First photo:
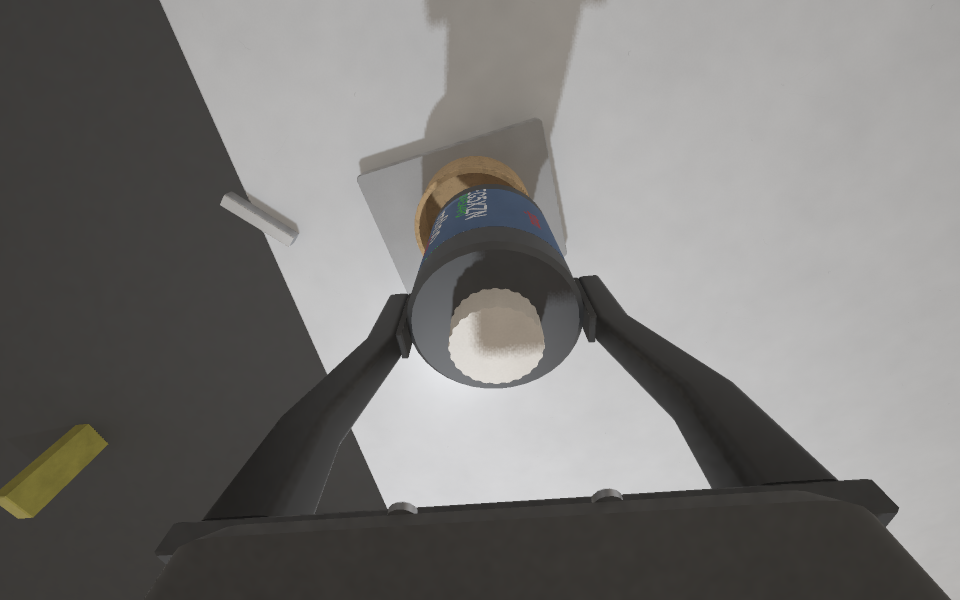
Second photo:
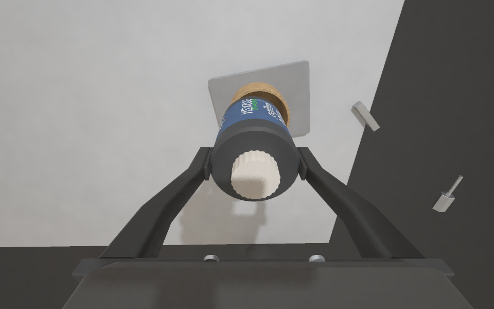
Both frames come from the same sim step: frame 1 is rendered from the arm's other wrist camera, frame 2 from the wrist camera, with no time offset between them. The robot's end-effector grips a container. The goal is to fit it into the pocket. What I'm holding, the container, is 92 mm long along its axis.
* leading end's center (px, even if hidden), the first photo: [490, 242]
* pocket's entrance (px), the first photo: [475, 231]
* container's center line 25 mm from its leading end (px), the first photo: [491, 261]
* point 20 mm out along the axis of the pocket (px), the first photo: [475, 244]
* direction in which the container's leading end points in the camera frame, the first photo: [0.00, -0.51, 0.86]
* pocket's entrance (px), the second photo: [258, 120]
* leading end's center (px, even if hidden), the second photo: [252, 126]
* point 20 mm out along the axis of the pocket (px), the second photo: [259, 127]
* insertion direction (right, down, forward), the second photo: [0.00, -0.51, 0.86]
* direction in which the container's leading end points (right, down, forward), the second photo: [0.00, -0.51, 0.86]
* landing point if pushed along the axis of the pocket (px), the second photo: [251, 120]
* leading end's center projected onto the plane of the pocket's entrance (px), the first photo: [489, 230]

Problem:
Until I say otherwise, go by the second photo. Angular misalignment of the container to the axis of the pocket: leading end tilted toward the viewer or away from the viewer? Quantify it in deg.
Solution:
0°

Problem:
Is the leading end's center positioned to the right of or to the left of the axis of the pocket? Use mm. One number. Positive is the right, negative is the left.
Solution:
-7.8
